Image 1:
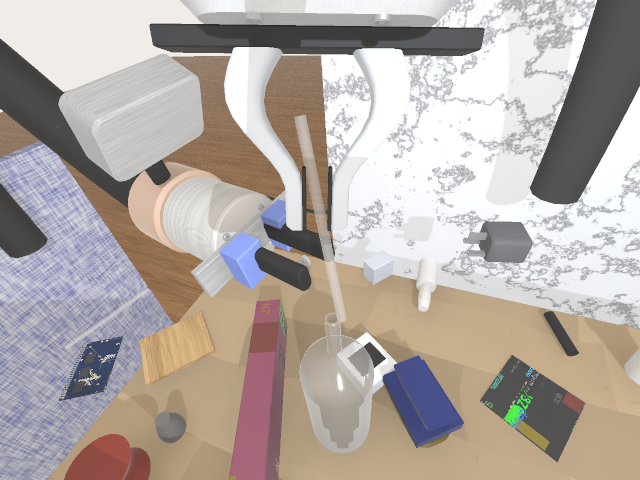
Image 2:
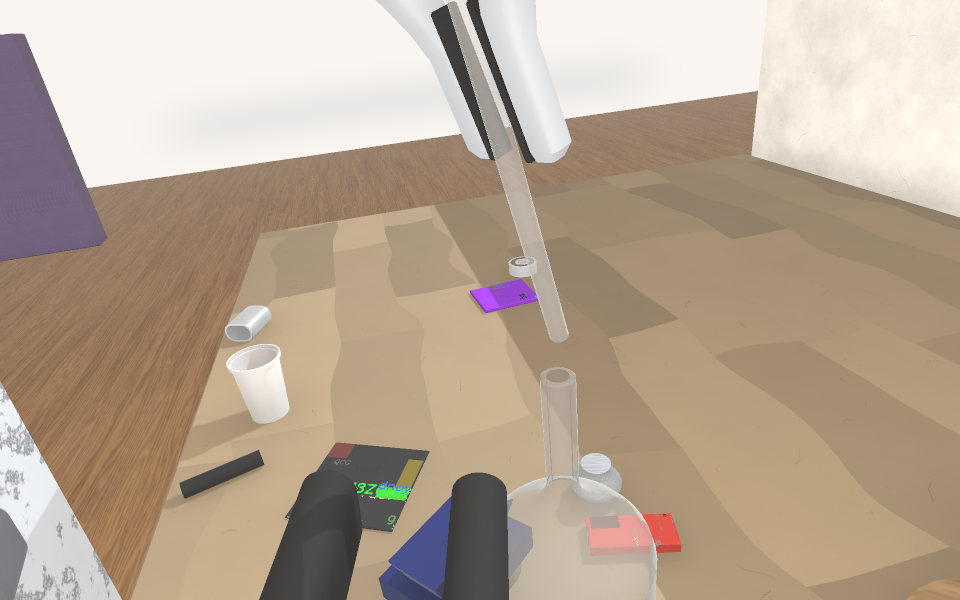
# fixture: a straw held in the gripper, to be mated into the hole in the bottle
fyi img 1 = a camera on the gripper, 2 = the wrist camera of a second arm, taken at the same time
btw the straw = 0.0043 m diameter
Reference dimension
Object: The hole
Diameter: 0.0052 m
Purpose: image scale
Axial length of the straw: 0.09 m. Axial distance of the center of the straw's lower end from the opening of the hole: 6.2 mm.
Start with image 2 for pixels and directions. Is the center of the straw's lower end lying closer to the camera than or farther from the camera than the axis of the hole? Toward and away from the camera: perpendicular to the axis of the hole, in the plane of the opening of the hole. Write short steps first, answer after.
Image 2: leading end at [559, 335], hole at [557, 375]
Image 1: leading end at [341, 319], hole at [332, 318]
Let g be the gap along the axis, d the offset away from image 2's camera, and s the offset to the right in image 2
s ≈ 0.7 mm
In image 2 it looks 9.0 mm out along the axis: 0.83 g + 0.56 d = 9.0
In image 1 it looks -0.7 mm out along the axis: 0.56 g - 0.56 d - 0.61 s = -0.7
Solving: g = 6.3 mm, d = 6.8 mm
So: farther
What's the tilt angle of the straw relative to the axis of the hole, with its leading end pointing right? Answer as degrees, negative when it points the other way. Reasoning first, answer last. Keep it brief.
Leading end at [559, 335]
50 mm back along its center line: [502, 138]
If it were straight, that would be at [548, 103]
The difference has a component of 45.8 px left
At about 5.67 px/mm, that's 45.8 / 5.67 = 8.1 mm
Its top leans asin(8.1 / 50) = 9° that way, so its leading end points right
So: +9
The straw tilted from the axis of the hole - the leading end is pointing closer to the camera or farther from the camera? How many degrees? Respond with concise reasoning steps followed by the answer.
If it were straight, the straw would be seen about 60° from end-on
It's seen about 43° from end-on
Its top leans 60 - 43 = 17° closer to the camera, so its leading end points farther from the camera
So: 17° farther
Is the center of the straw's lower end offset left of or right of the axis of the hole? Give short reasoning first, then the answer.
Leading end at [559, 335], hole at [557, 375]
Gap along the axis ≈ 6.2 mm
Pushed straight in, it lands at [560, 358]
Its miss has a component of 3.3 px right
Scale that way ≈ 4.5 px/mm
Offset = 3.3 / 4.5 = 0.7 mm
So: right
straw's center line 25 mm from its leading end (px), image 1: [332, 273]
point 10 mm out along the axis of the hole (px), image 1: [331, 306]
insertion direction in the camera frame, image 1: [0.08, 0.75, 0.66]
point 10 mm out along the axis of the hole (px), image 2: [555, 336]
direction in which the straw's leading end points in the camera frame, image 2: [0.28, 0.70, 0.66]
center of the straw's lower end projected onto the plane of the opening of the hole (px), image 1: [342, 326]
